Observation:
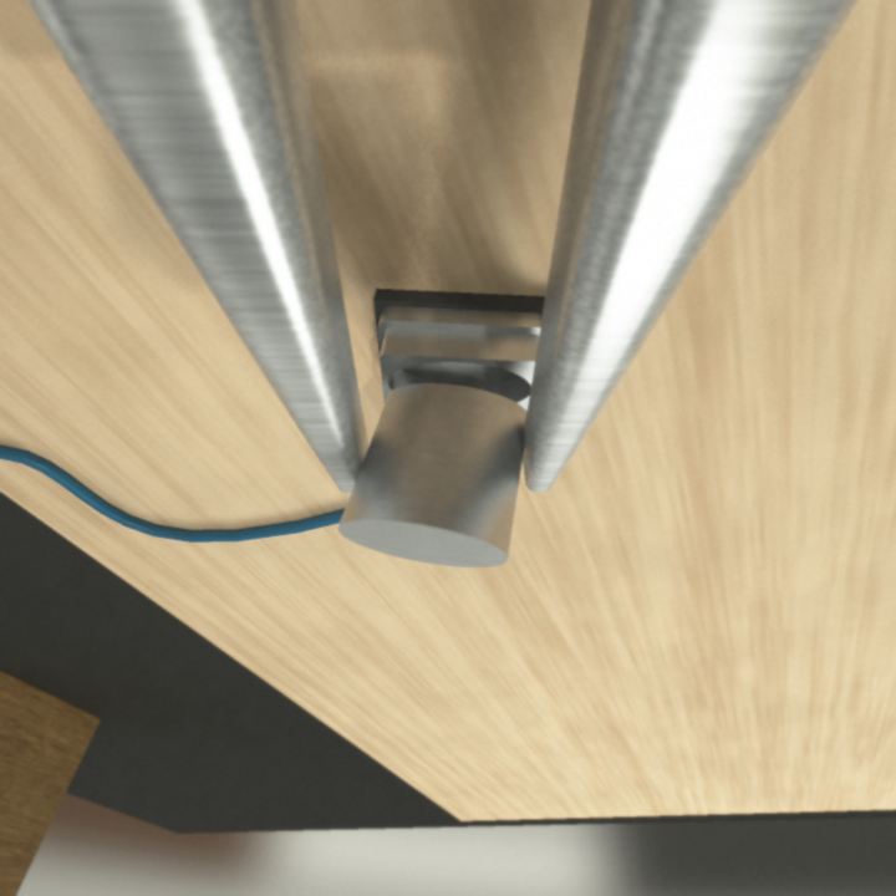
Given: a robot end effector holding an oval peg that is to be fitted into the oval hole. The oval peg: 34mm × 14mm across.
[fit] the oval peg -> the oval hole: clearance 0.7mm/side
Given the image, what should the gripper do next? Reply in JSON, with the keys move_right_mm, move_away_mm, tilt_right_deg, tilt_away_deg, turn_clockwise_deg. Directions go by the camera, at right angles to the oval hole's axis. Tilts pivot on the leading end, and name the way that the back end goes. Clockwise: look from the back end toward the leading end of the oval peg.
{"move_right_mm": 0.1, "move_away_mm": -0.5, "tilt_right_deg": 7, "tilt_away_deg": -1, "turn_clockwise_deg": 0}
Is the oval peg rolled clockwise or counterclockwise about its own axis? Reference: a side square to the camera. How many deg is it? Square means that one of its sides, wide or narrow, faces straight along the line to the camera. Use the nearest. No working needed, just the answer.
Counterclockwise, 9.5 degrees
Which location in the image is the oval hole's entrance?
[459, 386]
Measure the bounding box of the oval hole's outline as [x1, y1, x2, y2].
[388, 362, 531, 409]
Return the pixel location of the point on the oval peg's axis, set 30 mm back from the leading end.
[430, 509]
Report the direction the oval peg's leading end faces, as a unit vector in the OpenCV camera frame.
[0.19, -0.74, 0.64]
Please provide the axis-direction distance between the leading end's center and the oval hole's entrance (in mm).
6.6 mm
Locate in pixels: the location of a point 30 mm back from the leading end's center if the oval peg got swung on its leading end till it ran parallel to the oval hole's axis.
[449, 511]
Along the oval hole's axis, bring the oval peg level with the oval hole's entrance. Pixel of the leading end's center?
[458, 388]
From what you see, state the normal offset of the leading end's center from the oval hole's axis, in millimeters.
0.5 mm
